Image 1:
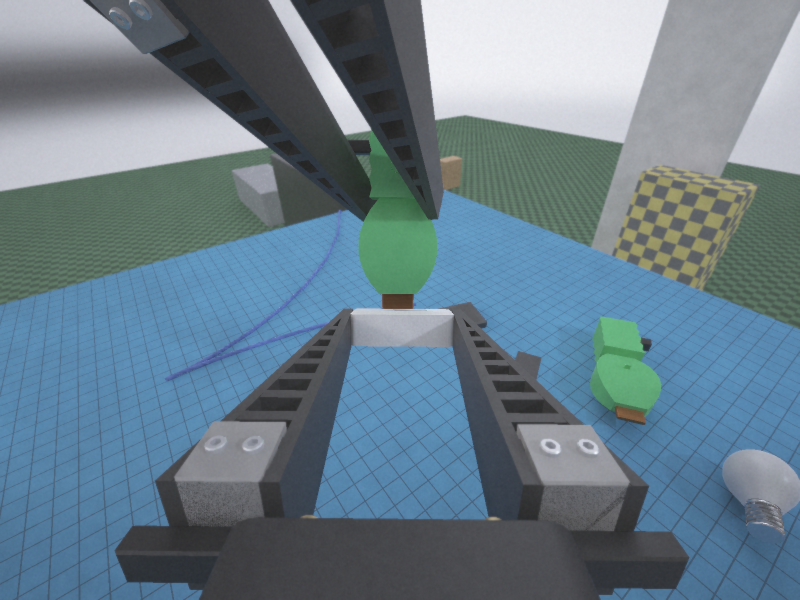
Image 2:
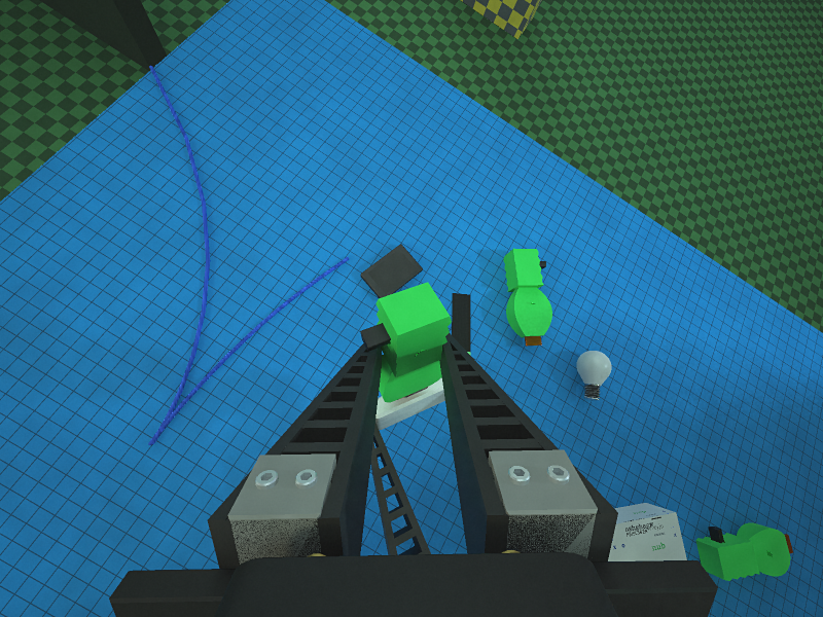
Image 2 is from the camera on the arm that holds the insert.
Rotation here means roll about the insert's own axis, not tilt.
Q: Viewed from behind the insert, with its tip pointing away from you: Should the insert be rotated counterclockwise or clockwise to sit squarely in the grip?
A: clockwise
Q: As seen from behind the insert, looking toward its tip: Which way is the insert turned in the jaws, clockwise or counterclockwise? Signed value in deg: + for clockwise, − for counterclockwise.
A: -24.7
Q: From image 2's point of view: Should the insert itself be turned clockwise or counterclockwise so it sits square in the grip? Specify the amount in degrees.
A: 24.7 degrees clockwise
